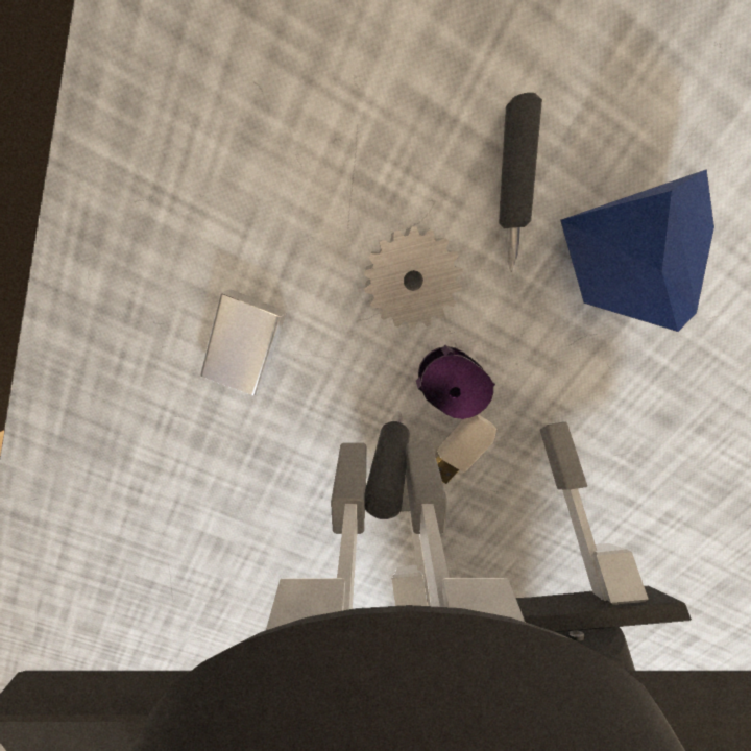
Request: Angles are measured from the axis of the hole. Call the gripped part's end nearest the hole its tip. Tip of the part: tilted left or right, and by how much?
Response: Right by 9°
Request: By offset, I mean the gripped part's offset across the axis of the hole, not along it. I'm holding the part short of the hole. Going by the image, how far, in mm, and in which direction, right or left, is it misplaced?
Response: 26 mm, left
